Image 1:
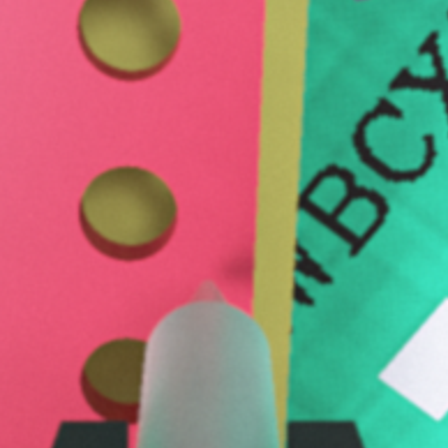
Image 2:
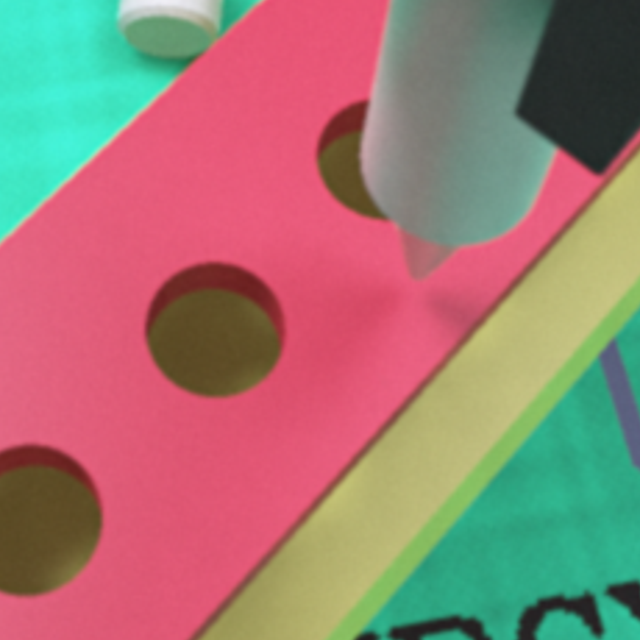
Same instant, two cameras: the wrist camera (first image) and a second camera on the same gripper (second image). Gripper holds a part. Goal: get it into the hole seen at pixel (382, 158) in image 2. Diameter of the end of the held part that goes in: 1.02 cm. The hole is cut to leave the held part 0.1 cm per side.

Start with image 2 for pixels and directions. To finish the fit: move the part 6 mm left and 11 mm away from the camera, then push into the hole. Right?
Yes. It's already straight, so go ahead.
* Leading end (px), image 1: (207, 287)
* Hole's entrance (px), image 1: (128, 214)
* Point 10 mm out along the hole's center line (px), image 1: (124, 239)
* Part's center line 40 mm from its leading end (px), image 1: (207, 429)
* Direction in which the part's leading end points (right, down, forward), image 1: [0.00, -0.41, 0.91]
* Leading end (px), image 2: (418, 270)
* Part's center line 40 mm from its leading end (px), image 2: (484, 52)
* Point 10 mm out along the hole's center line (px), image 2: (395, 110)
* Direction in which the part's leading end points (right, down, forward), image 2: [0.01, 0.52, 0.86]
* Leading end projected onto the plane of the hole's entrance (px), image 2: (412, 288)
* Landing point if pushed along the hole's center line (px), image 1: (207, 275)
